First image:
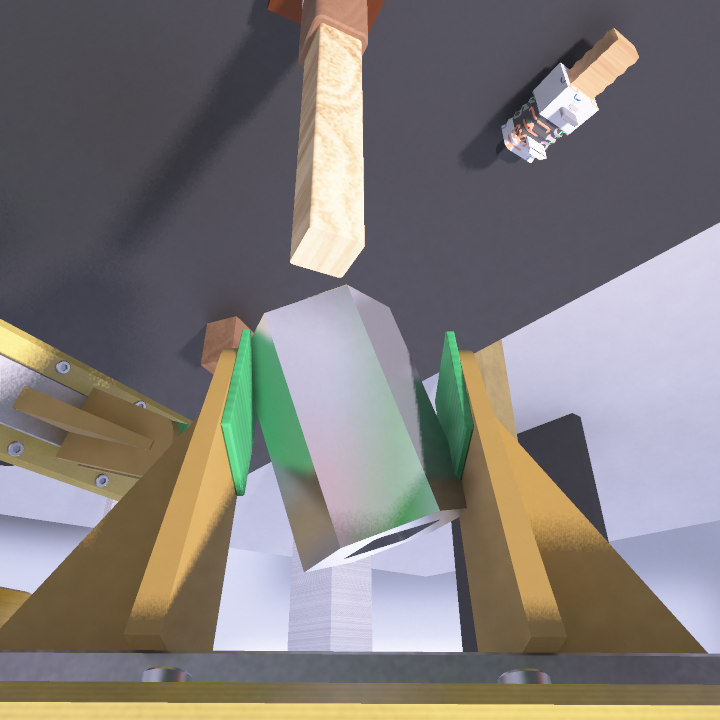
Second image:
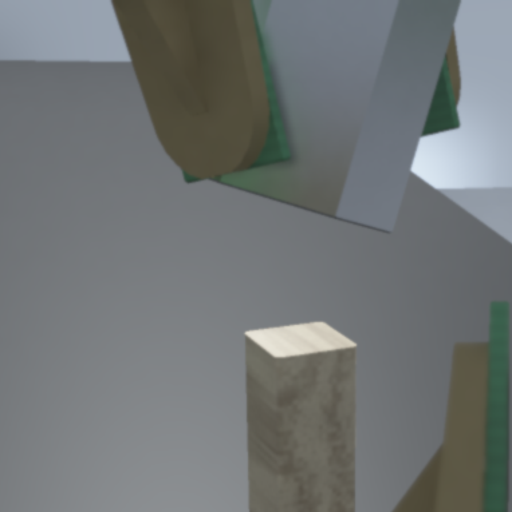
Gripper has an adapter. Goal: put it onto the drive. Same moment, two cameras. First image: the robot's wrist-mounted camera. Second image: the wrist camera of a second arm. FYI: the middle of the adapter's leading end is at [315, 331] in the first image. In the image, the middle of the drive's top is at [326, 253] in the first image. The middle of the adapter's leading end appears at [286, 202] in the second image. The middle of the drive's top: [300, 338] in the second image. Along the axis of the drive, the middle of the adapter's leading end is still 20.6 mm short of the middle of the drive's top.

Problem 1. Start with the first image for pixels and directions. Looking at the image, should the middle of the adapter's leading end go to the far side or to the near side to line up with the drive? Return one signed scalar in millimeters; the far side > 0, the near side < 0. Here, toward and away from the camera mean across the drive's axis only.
0.7
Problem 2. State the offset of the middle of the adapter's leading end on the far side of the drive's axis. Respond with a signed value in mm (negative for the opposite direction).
-0.7
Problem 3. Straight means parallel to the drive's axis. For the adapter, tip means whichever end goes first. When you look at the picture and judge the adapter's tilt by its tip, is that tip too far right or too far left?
The tip is too far left.
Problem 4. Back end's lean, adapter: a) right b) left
a
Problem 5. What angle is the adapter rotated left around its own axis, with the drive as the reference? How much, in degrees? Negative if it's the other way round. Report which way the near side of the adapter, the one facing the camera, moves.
1
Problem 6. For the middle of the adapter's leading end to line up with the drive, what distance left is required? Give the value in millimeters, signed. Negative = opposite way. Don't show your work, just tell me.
-1.7
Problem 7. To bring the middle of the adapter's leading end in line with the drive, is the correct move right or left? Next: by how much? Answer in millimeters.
right, 1.7 mm
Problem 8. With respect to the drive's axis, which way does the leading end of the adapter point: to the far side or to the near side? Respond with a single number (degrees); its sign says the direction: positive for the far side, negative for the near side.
-4
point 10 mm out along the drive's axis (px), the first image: [325, 291]
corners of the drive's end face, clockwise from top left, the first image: [310, 226], [366, 244], [341, 278], [288, 263]
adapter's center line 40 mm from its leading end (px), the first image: [388, 531]
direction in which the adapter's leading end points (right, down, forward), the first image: [-0.33, -0.85, 0.41]
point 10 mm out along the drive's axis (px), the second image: [299, 273]
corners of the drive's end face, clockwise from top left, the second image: [242, 331], [322, 321], [358, 345], [276, 357]
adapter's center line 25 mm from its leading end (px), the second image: [336, 29]
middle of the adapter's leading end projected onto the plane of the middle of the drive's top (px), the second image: [288, 340]
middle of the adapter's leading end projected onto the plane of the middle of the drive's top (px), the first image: [318, 251]
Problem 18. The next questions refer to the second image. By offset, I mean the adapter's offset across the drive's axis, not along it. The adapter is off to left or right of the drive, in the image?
Left
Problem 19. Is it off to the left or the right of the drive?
left
